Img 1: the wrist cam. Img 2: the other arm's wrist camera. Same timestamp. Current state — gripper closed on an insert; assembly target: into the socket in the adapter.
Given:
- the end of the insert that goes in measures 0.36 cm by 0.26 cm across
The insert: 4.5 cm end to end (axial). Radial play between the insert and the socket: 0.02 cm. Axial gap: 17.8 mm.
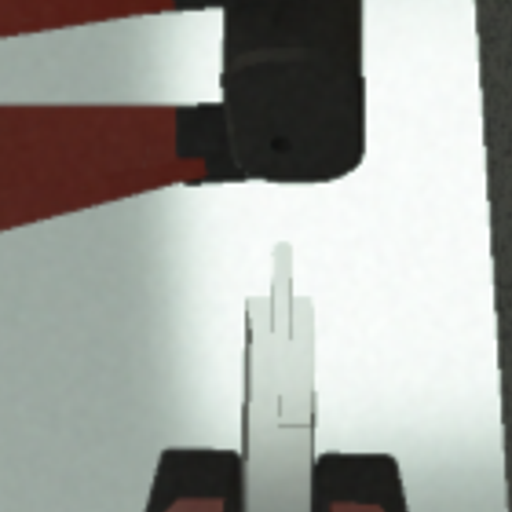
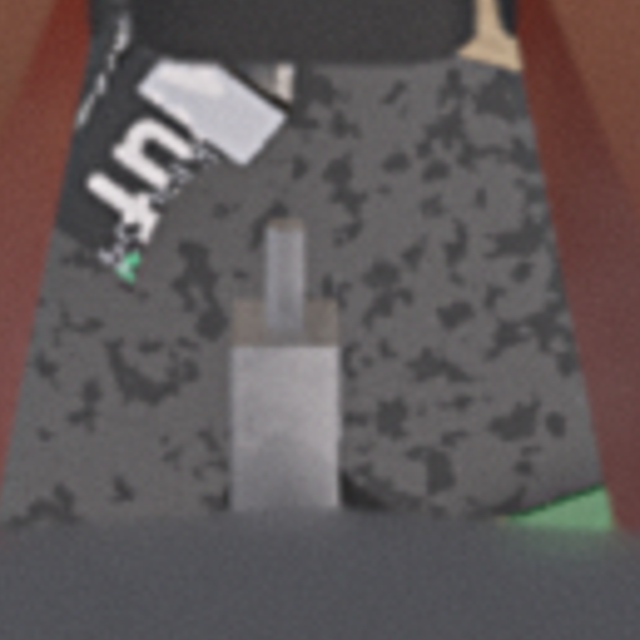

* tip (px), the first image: [282, 247]
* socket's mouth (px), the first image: [282, 144]
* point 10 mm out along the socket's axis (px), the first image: [280, 207]
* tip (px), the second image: [286, 224]
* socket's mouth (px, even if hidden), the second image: [253, 39]
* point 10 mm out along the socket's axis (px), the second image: [254, 146]
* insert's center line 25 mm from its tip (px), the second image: [285, 478]
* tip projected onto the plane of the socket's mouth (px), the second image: [285, 36]
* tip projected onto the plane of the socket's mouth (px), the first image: [285, 133]
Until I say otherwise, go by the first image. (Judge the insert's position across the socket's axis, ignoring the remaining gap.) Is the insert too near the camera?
Yes
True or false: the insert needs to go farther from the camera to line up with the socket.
True
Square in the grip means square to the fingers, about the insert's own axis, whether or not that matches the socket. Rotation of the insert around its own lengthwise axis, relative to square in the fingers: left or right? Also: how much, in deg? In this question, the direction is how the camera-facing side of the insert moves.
Hard to tell from this view: somewhere between 20° left and 14° right. I'd look again from closer, or from another side.
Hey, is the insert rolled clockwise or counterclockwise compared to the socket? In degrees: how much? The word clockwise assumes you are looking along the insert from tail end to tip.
Can't tell exactly from this view: probably between 7° clockwise and 27° counterclockwise. I'd look again from closer, or from another side.
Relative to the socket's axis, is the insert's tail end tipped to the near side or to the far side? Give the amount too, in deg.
0°
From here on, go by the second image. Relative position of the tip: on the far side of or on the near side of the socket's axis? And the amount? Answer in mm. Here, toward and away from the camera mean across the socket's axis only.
far side, 0.6 mm
